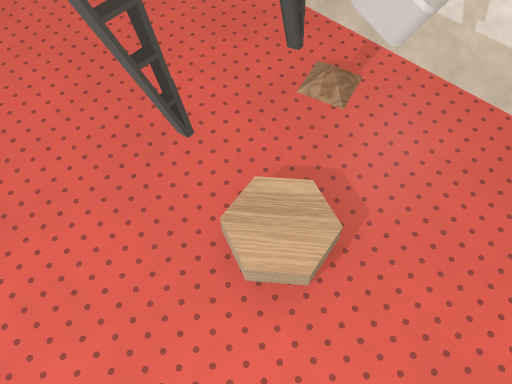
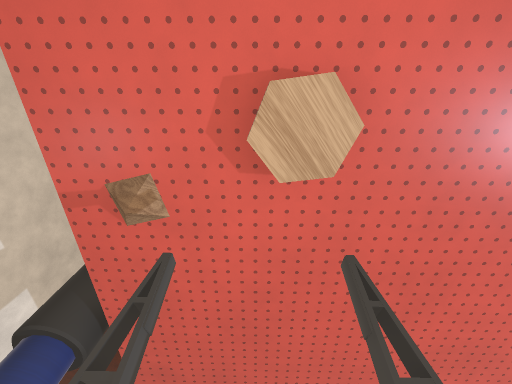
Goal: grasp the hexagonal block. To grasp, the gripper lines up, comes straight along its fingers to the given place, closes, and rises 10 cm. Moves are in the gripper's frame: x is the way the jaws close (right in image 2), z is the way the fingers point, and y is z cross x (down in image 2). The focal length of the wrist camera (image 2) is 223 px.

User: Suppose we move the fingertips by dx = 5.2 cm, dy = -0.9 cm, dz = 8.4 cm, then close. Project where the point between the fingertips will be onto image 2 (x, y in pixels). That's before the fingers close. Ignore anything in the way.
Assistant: [319, 170]

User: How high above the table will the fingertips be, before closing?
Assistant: 0.5 cm

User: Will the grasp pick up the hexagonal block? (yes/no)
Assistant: no

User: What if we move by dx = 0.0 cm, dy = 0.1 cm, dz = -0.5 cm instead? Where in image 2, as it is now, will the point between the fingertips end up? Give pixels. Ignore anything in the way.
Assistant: [257, 268]
